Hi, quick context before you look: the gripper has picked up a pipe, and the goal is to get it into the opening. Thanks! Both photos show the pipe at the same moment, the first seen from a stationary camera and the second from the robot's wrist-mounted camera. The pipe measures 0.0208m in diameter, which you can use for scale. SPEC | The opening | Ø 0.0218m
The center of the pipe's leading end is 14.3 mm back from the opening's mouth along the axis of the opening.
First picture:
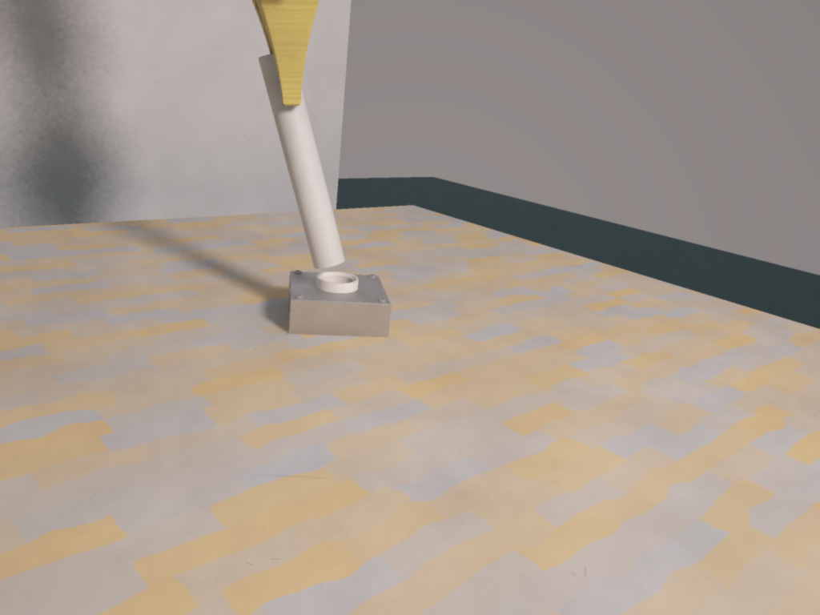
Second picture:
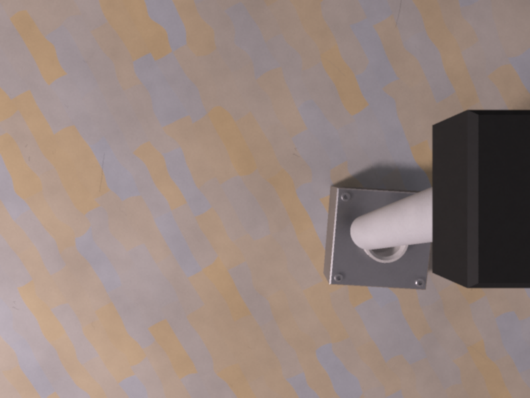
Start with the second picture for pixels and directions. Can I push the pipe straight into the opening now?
Not yet. Swing the pipe's back end 5° to the left and 18° toward the bottom of the picture, pivoting on its tip. Move the pipe 17 mm to the right and 9 mm toward the bottom of the picture. Then guide it straight in.
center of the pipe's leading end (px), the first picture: [329, 263]
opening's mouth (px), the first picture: [337, 277]
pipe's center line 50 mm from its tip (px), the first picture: [310, 188]
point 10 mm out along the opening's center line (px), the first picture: [338, 263]
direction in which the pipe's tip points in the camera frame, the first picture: [0.21, 0.93, 0.29]
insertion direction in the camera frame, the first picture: [-0.11, 0.94, 0.32]
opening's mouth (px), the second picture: [386, 241]
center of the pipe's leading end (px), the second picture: [367, 232]
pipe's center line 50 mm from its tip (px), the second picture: [411, 220]
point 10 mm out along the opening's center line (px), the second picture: [392, 244]
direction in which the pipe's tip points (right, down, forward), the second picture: [-0.09, 0.20, 0.98]
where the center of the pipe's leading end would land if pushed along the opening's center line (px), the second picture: [360, 227]
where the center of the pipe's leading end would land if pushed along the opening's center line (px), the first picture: [328, 284]

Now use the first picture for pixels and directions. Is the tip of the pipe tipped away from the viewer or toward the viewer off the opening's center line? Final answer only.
toward

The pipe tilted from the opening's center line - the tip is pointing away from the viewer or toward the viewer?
toward

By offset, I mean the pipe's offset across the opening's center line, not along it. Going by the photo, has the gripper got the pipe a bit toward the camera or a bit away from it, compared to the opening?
A bit toward the camera, 18 mm.

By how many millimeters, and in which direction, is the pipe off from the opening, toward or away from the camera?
18 mm toward the camera
